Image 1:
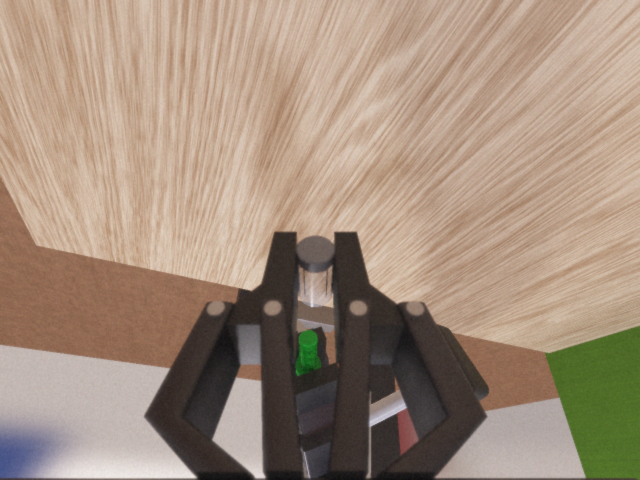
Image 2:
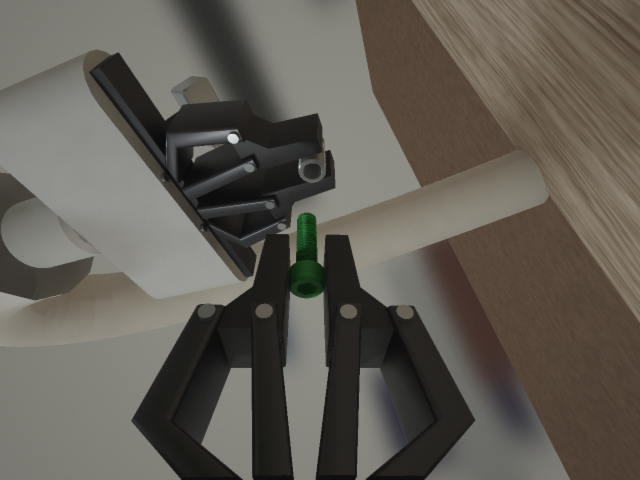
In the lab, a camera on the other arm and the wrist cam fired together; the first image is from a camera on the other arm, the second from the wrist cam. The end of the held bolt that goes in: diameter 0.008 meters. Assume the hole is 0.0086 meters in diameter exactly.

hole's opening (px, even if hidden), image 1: (315, 293)
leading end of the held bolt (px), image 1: (308, 337)
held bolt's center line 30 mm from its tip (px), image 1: (308, 366)
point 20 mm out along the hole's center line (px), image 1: (315, 320)
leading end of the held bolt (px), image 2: (306, 219)
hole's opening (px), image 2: (312, 171)
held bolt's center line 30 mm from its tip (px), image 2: (306, 277)
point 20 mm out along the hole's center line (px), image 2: (312, 198)
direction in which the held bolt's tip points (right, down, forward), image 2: [-0.02, -0.72, 0.70]
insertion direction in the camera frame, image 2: [-0.01, -0.71, 0.70]
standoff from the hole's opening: 28.1 mm
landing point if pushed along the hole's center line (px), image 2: (307, 179)
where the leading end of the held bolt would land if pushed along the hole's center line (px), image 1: (307, 301)
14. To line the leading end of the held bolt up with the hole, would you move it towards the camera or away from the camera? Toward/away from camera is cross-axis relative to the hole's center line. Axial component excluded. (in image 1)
away
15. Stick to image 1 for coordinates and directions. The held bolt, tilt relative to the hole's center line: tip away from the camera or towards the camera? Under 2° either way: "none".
none
